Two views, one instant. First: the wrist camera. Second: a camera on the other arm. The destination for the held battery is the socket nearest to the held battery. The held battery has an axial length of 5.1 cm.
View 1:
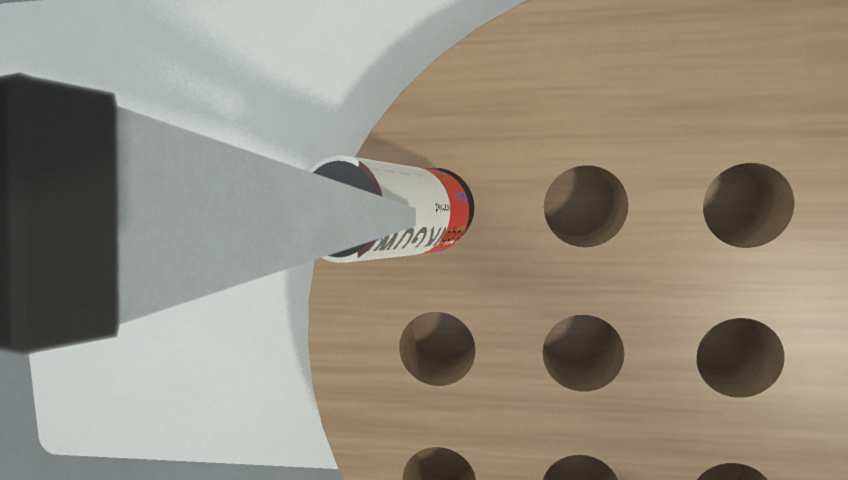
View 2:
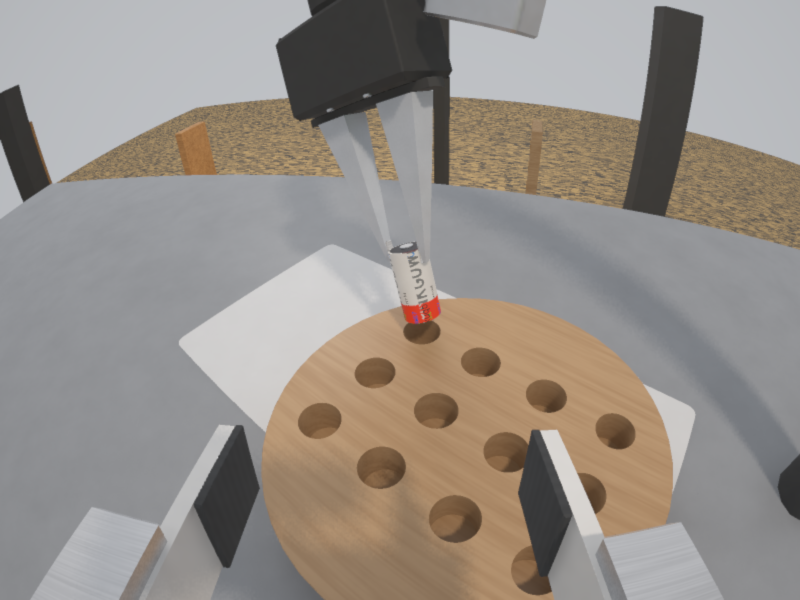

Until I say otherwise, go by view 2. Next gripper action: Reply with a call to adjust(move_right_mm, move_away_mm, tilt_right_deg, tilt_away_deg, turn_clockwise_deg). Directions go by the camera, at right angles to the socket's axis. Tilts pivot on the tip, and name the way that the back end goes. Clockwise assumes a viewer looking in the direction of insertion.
adjust(-0.9, 0.6, 12, -17, 0)
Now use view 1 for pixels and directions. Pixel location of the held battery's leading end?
(431, 211)
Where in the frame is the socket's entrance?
(434, 207)
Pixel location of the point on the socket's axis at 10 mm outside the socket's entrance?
(430, 210)
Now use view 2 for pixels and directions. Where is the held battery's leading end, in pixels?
(423, 315)
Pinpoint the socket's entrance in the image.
(421, 331)
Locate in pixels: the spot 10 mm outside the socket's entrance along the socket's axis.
(421, 320)
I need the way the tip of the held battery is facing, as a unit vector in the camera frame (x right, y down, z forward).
[0.23, 0.90, 0.36]
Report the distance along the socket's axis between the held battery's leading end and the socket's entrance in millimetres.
15.8 mm
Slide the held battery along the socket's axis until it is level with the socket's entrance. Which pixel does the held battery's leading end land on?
(423, 331)
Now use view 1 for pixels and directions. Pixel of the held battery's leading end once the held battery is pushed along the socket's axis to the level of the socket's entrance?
(437, 207)
